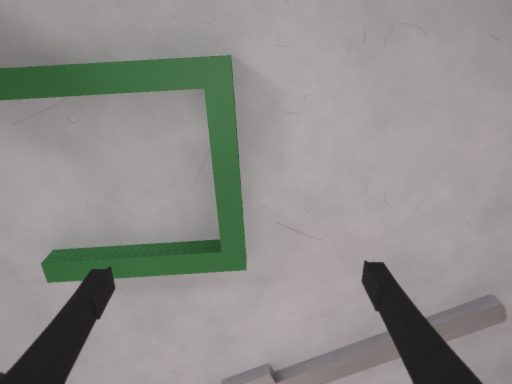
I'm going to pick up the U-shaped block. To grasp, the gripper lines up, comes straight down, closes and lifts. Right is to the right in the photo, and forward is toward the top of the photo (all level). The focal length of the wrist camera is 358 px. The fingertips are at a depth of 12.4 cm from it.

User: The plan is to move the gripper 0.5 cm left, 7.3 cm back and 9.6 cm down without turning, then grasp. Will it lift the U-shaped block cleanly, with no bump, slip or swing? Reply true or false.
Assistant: false

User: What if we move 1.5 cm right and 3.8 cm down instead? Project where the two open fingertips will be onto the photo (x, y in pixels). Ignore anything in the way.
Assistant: [177, 223] and [370, 219]
